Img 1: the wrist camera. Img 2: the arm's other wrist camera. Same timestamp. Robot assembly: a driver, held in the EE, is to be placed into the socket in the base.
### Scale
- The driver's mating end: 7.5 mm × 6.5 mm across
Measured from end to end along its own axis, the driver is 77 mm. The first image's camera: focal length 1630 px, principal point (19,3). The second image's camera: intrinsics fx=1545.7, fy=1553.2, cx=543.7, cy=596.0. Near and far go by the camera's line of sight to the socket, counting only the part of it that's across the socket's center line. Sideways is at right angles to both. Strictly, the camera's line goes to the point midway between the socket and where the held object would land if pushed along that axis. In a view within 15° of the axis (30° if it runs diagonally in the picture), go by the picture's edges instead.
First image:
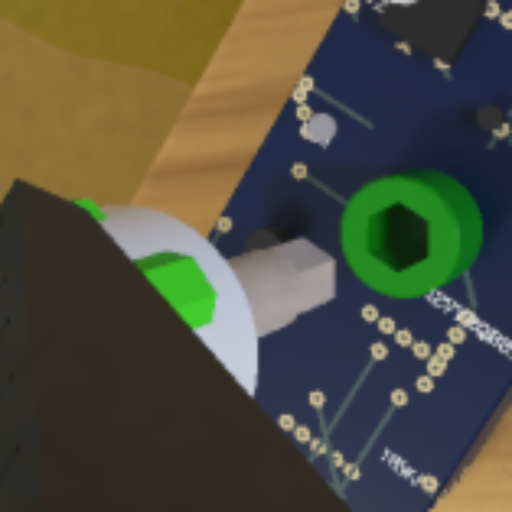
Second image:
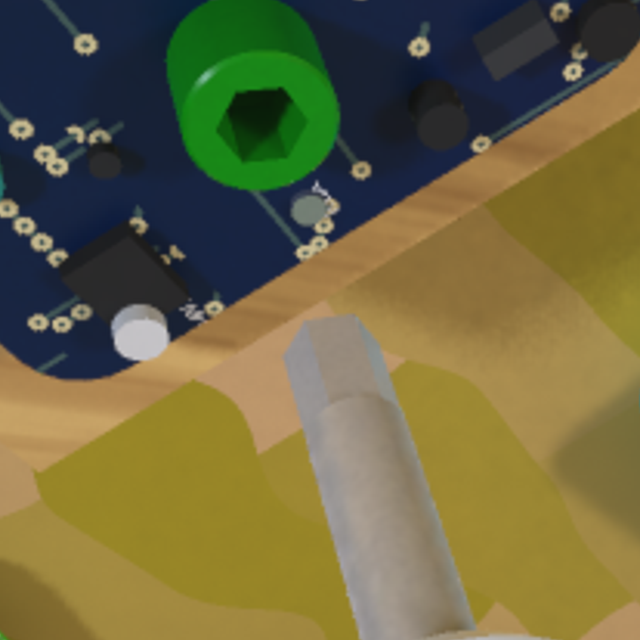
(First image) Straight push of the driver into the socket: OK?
Yes. It's lined up and straight, so guide it straight in.
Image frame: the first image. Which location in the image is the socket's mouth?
(397,237)
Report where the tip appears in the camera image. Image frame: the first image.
(304,274)
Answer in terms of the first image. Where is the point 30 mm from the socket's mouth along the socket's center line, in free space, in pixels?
(304,273)
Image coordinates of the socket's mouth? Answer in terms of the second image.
(262,125)
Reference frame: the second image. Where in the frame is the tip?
(329,346)
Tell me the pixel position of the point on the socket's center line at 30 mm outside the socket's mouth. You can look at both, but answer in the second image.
(329,343)
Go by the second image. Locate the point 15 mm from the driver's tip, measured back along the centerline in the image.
(371,482)
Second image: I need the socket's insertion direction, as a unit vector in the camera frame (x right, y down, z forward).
[-0.28, -0.75, 0.60]
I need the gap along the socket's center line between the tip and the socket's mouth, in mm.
30.4 mm
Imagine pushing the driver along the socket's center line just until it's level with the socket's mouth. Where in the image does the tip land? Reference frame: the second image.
(261,124)
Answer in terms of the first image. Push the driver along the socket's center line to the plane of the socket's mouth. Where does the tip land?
(398,237)
